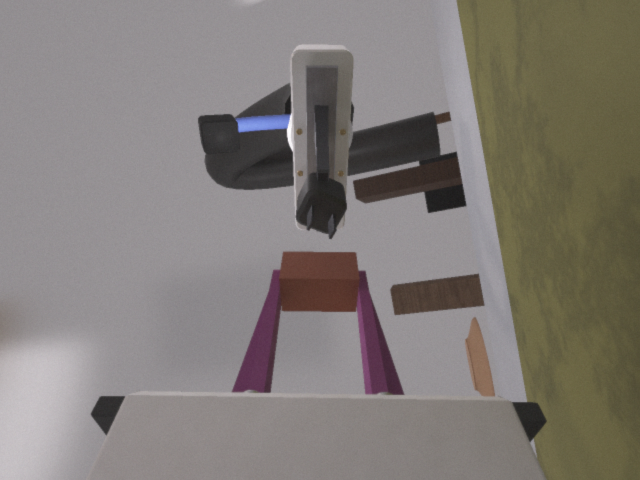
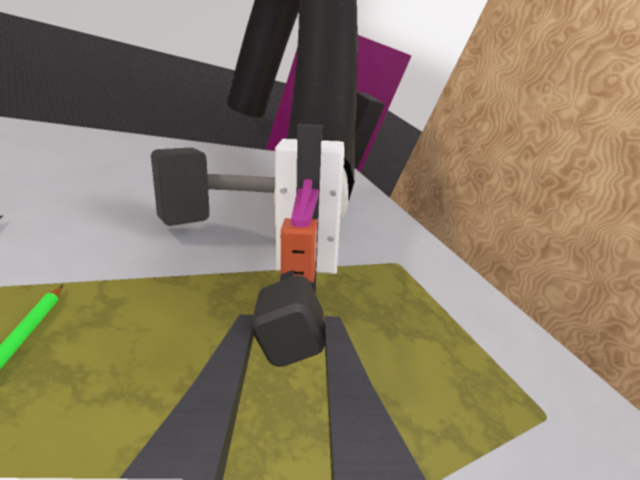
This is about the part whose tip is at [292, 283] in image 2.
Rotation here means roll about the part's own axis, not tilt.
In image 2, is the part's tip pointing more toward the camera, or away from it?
away
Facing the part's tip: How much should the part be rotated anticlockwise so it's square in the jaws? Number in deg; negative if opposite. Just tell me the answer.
24
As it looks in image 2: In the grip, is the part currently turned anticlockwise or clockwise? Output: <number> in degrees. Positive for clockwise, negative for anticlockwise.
-24
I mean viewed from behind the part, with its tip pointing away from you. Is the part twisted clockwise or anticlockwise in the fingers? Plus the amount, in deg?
anticlockwise, 24 degrees
